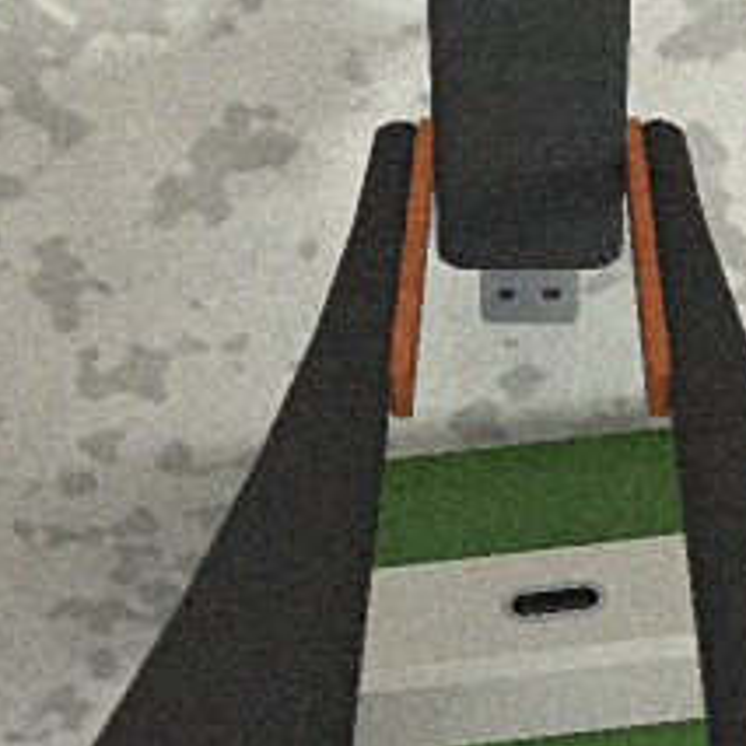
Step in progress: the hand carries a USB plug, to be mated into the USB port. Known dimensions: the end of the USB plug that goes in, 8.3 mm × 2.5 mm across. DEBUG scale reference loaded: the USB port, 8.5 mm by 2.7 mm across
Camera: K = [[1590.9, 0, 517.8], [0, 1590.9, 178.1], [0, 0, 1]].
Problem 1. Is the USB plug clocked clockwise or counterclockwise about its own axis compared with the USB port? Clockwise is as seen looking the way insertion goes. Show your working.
Across its leading end, its midline runs from (481, 317) to (578, 317)
Matched to the USB port, that would run from (481, 319) to (577, 314)
So it's rolled about 5° clockwise
Answer: clockwise
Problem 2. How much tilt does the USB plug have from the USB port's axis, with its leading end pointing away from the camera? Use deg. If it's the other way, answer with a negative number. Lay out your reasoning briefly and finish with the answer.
Leading end at (529, 317)
20 mm back along its center line: (529, 110)
If it were straight, that would be at (511, 116)
The difference has a component of 4.9 px away from the camera
At about 6.75 px/mm, that's 4.9 / 6.75 = 0.7 mm
Its back end leans asin(0.7 / 20) = 2° that way, so its leading end points towards the camera
Answer: -2
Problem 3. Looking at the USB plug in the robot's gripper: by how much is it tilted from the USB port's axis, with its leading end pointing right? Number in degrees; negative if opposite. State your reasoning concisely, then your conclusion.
Leading end at (529, 317)
20 mm back along its center line: (529, 110)
If it were straight, that would be at (511, 116)
The difference has a component of 17.8 px right
At about 12.87 px/mm, that's 17.8 / 12.87 = 1.4 mm
Its back end leans asin(1.4 / 20) = 4° that way, so its leading end points left
Answer: -4
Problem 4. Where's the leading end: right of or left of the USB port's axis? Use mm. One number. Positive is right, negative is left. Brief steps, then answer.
Leading end at (529, 317), USB port at (555, 601)
Gap along the axis ≈ 35.3 mm
Pushed straight in, it lands at (555, 600)
Its miss has a component of 0.0 px left
Scale that way ≈ 10.32 px/mm
Offset = 0.0 / 10.32 = 0.0 mm
Answer: 0.0
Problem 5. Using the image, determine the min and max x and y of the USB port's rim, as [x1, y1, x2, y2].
[511, 587, 598, 616]
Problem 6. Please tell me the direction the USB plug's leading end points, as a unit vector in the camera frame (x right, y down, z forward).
[0.01, 0.85, 0.53]
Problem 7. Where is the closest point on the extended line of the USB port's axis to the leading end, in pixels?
(529, 317)
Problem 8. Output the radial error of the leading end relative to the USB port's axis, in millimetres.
0.1
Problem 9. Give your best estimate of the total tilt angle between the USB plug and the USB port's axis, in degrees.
4
